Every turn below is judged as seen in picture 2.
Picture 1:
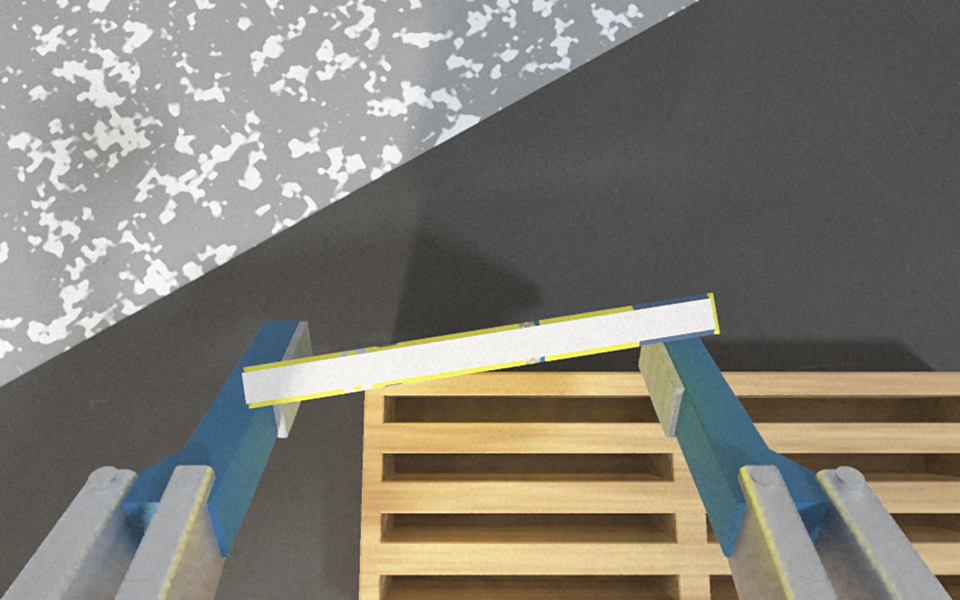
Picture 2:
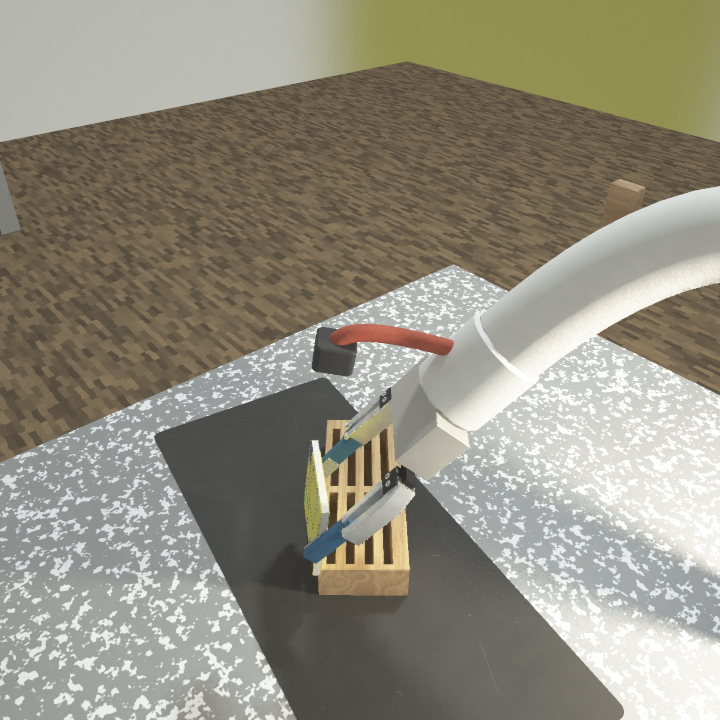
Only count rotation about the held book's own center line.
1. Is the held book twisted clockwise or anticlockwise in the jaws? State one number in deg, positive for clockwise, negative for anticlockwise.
-9
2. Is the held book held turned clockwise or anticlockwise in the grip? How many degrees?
9° anticlockwise
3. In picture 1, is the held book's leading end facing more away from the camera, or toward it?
Away
